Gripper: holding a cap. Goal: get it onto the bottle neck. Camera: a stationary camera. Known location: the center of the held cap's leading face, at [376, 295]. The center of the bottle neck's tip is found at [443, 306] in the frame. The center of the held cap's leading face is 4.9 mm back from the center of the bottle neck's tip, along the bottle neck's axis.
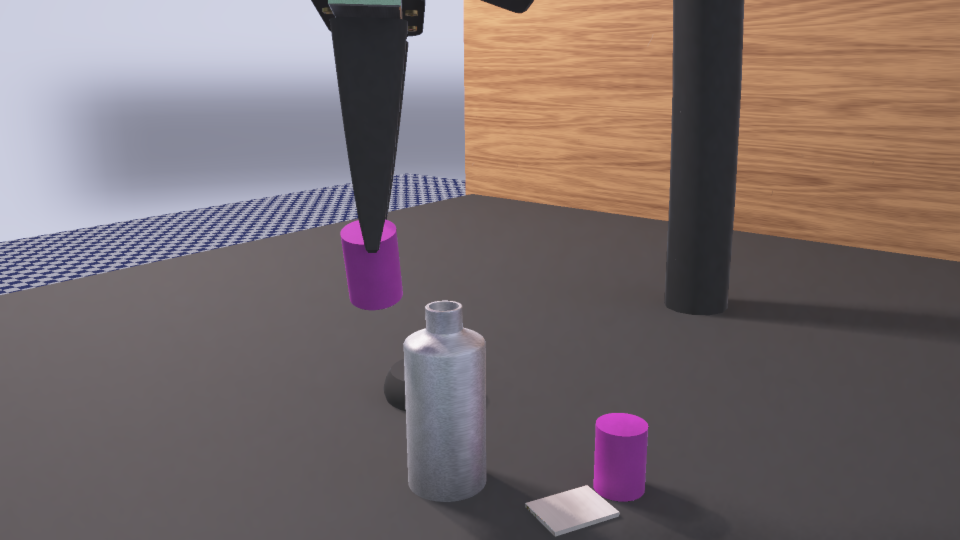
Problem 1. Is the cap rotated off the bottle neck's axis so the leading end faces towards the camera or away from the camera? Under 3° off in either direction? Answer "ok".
away
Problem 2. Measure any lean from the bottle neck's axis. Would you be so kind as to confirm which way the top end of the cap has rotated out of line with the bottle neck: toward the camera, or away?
Toward
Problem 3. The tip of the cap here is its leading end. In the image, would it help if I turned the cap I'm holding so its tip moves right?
No
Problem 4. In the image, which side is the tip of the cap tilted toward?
Right
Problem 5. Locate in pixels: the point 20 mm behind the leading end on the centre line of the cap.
[371, 255]
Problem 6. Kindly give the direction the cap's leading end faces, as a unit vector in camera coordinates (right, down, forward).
[0.04, 0.86, 0.51]
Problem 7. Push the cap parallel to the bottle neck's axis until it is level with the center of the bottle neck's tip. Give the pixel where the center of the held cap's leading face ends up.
[376, 306]
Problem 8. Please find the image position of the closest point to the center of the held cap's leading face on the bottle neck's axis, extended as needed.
[443, 295]
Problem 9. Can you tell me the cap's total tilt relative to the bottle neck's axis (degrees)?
16°
